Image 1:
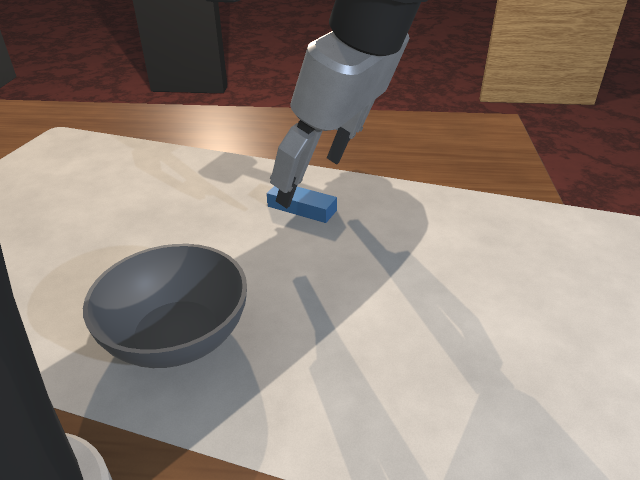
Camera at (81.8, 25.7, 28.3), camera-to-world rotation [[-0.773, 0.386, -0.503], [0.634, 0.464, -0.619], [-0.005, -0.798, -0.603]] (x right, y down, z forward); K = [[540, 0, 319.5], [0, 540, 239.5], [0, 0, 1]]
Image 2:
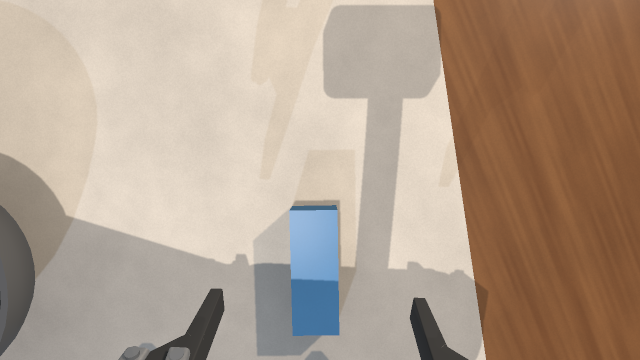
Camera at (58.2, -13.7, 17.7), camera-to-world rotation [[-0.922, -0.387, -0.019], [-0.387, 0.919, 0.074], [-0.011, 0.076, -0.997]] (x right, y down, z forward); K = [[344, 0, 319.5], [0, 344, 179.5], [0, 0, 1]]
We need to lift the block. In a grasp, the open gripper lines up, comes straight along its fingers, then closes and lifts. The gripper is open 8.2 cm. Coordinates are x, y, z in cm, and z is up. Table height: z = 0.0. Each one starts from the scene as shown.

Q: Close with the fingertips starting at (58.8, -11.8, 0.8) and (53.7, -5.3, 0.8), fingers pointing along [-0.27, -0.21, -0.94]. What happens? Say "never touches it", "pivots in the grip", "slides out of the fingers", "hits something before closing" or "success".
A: success

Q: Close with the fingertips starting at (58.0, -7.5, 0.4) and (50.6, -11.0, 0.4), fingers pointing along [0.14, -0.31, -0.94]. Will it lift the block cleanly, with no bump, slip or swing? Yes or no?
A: Yes
